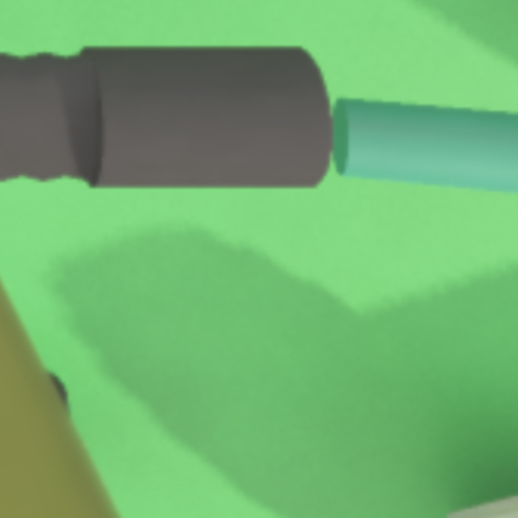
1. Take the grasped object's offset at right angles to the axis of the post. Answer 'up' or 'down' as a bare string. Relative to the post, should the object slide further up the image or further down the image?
down
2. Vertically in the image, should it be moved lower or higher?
Lower
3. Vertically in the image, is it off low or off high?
High
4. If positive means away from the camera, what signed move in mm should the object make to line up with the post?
+7 mm
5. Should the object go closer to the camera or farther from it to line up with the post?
Farther
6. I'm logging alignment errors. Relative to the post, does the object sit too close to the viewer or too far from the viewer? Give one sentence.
It sits too close to the viewer.
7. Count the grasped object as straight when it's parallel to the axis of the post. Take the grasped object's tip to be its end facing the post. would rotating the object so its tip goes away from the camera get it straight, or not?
no
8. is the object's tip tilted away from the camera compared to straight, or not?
yes
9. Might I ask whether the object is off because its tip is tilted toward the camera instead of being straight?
No
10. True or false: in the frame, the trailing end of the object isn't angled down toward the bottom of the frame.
False
